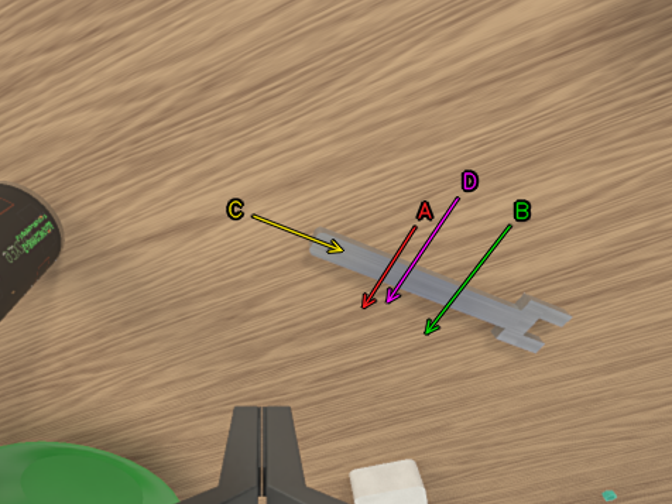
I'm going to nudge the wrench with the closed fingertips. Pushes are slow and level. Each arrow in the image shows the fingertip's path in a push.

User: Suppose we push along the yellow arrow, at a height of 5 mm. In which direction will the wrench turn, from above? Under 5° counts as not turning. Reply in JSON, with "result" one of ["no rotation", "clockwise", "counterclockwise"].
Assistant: {"result": "no rotation"}
